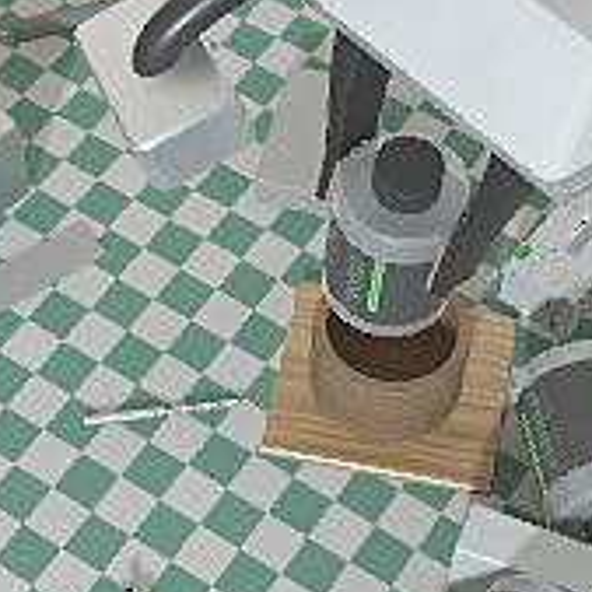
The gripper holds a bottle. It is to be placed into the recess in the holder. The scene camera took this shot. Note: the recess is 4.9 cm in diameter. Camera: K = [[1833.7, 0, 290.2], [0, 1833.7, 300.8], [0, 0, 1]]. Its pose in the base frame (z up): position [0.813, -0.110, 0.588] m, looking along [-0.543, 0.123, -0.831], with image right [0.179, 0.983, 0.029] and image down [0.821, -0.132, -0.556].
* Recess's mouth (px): (392,325)
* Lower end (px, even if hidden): (386,283)
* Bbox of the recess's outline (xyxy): [326, 270, 459, 382]
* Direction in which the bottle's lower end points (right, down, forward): [-0.06, 0.53, 0.85]
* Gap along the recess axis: 12 mm
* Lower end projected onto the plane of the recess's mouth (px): (383,301)
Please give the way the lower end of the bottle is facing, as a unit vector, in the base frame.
[-0.04, -0.03, -1.00]
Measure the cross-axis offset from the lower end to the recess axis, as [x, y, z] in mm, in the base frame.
[10.8, 1.1, 0.0]
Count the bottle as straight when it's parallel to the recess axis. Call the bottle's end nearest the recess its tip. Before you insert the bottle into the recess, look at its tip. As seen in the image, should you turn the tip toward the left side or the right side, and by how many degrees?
The right side, 2.2 degrees
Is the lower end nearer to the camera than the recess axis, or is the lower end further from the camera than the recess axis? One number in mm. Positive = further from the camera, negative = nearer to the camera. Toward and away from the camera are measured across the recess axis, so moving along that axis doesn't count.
+10
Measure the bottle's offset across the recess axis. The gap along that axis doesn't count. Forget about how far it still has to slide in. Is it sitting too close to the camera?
No
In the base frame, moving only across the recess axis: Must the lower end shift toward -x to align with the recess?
No
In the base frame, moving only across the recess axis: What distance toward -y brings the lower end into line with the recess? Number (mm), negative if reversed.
-1
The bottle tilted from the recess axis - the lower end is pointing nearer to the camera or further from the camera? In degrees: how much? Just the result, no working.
Further, 1.7 degrees
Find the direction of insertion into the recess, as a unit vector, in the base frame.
[0.00, 0.00, -1.00]
